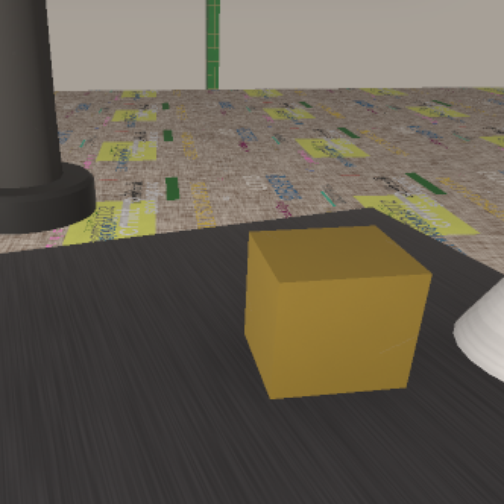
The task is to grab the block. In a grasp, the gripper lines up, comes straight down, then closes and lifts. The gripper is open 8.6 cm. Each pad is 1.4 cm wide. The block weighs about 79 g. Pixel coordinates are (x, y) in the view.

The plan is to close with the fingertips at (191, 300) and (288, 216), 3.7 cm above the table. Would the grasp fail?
Yes
